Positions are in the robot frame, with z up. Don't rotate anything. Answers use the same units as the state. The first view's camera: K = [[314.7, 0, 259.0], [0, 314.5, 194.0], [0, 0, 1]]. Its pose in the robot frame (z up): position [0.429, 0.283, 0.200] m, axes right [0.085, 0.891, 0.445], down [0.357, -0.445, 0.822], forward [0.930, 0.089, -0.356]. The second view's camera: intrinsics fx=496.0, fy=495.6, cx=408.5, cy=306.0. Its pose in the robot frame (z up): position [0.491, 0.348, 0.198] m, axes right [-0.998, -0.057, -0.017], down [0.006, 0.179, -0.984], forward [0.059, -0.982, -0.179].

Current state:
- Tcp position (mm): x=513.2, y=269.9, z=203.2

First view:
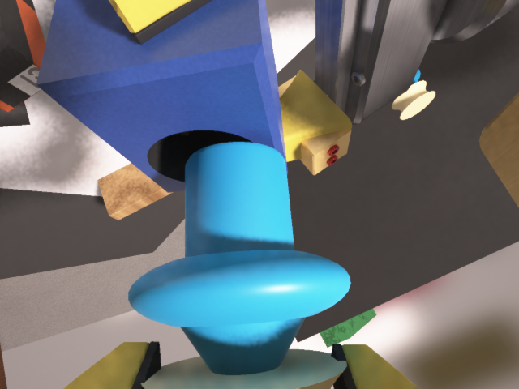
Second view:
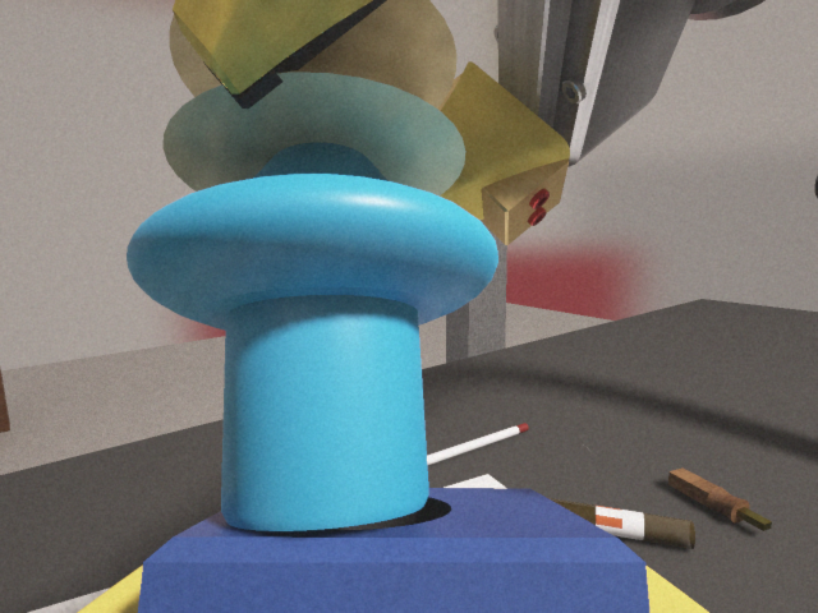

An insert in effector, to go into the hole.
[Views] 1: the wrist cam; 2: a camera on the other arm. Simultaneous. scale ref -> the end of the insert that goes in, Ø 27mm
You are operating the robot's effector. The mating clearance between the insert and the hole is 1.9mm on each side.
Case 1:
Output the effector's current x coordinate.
513.2 mm
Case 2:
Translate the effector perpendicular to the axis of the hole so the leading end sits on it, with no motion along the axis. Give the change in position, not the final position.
x=-1.1, y=-7.1, z=-3.0
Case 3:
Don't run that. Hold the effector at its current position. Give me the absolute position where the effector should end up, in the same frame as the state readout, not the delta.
x=513.2, y=269.9, z=203.2
